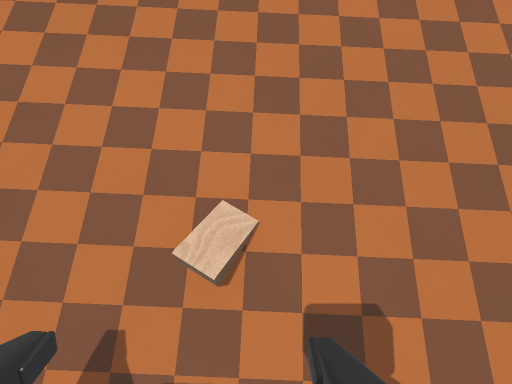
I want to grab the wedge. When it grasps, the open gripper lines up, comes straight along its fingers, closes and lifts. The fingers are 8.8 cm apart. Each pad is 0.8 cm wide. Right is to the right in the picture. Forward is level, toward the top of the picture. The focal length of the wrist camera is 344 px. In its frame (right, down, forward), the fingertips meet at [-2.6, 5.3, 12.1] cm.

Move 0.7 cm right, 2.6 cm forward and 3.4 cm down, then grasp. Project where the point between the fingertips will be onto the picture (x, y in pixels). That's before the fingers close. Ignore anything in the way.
[215, 281]

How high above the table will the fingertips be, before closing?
0.8 cm

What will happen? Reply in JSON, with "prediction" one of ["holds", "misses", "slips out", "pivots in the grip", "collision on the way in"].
{"prediction": "slips out"}
